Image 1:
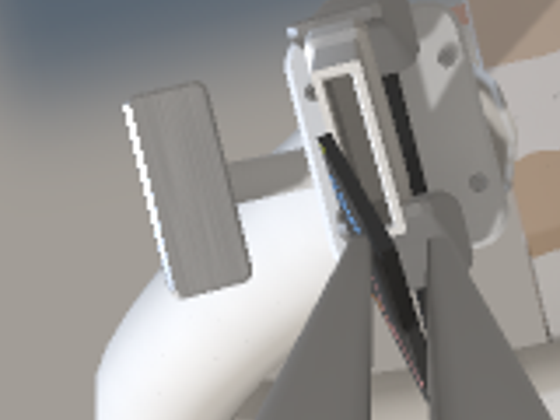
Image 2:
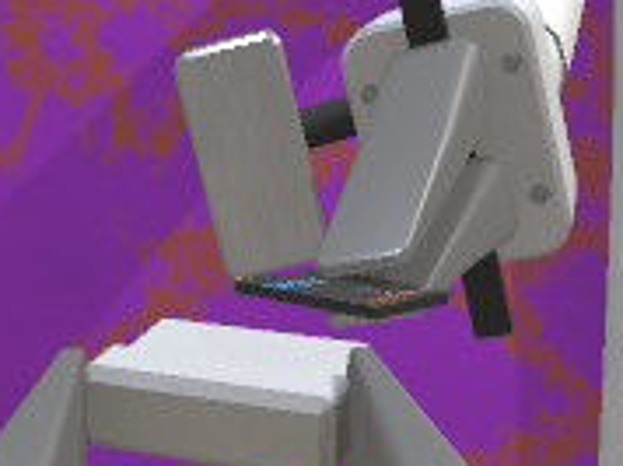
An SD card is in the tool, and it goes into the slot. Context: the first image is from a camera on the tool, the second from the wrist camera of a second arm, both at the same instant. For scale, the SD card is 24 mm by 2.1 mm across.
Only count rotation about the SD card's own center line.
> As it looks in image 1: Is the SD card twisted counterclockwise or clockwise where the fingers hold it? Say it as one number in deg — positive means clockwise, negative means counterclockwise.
-15.3
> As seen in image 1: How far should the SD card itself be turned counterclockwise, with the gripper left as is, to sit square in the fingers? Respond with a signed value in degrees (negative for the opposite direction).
-15.3
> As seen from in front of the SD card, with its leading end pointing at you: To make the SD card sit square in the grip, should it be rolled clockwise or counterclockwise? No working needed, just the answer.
counterclockwise
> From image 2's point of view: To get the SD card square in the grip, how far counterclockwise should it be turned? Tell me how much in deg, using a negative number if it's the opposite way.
15.3
